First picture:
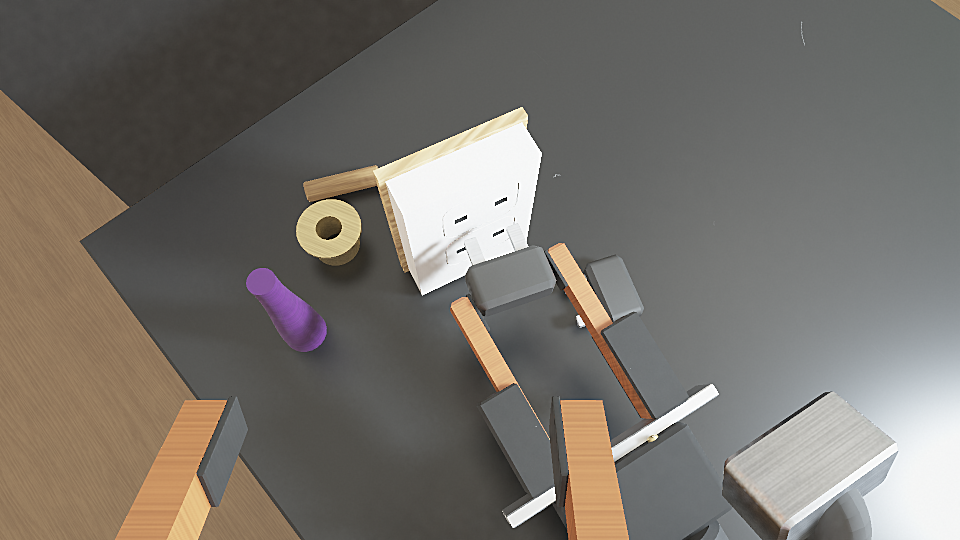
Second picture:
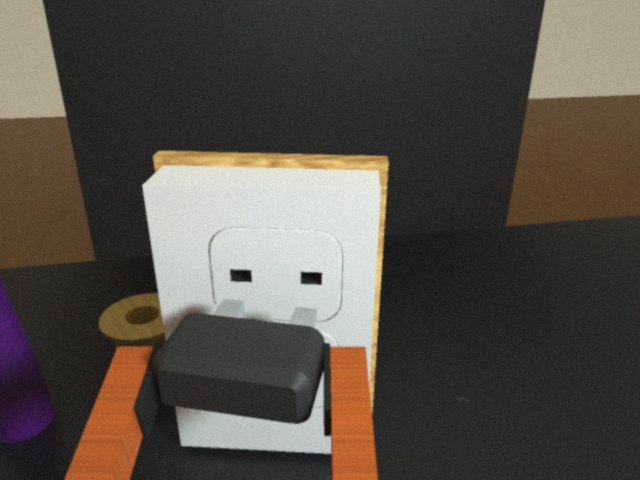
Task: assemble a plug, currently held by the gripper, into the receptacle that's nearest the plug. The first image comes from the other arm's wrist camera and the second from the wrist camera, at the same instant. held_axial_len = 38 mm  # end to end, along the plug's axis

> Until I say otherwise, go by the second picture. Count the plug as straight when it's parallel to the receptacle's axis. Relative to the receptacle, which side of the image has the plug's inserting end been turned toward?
Right
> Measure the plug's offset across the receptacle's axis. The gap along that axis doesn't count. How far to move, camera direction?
4 mm toward the camera.
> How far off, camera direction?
4 mm too far from the camera.
